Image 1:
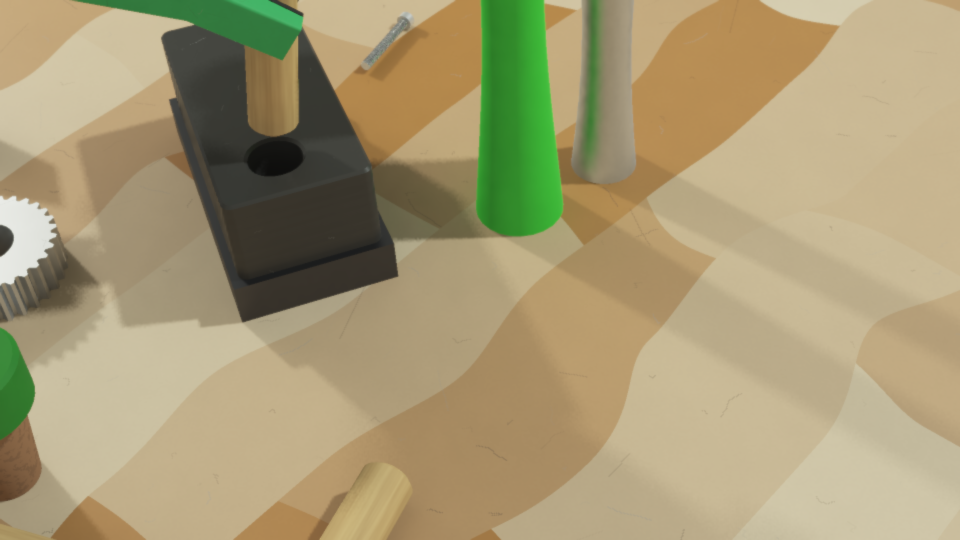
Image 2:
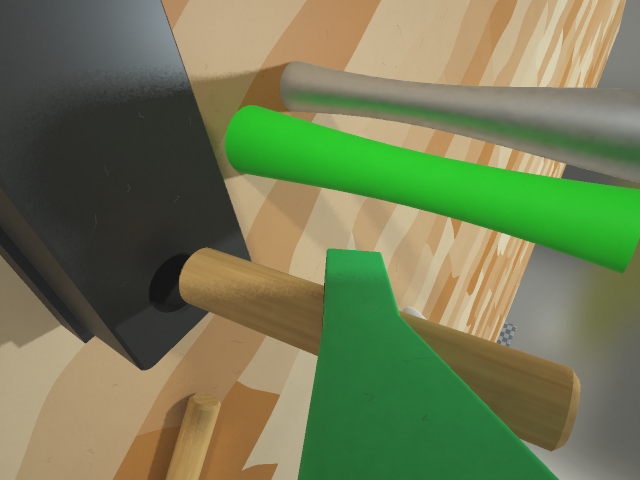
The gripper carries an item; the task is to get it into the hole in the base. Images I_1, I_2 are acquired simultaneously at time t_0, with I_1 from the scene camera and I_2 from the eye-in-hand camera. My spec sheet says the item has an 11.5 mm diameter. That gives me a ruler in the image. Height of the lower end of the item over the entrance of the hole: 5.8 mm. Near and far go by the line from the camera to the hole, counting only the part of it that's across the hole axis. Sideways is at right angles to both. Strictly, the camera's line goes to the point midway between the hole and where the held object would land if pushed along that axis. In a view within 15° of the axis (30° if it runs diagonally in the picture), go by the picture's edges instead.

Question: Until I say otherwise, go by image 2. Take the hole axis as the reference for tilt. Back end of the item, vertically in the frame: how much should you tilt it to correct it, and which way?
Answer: 5°, down

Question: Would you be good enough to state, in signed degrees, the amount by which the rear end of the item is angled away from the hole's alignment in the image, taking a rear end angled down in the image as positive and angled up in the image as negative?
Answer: -5°
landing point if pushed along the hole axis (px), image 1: (277, 143)
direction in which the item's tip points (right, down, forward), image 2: [-0.88, -0.25, 0.40]
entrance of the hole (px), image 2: (178, 284)
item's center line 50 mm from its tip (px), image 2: (449, 367)

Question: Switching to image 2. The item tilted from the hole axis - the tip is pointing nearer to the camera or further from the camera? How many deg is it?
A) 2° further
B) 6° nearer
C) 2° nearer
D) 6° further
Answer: B

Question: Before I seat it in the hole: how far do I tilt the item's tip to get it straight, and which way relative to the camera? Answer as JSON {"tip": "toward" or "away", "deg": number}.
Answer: {"tip": "away", "deg": 6}
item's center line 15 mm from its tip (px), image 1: (272, 70)
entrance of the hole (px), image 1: (274, 156)
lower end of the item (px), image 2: (196, 274)

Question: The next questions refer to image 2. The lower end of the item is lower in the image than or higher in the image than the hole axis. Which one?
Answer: higher
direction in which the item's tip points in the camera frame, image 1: [-0.09, 0.71, 0.70]
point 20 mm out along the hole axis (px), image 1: (260, 86)

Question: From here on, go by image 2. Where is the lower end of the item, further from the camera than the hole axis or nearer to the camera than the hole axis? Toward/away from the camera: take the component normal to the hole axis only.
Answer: nearer
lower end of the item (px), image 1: (273, 123)
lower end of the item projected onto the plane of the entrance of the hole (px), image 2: (177, 264)
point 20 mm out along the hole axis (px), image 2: (248, 322)

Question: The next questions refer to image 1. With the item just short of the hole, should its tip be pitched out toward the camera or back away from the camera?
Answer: Out toward the camera

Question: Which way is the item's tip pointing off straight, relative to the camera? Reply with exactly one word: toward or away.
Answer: away
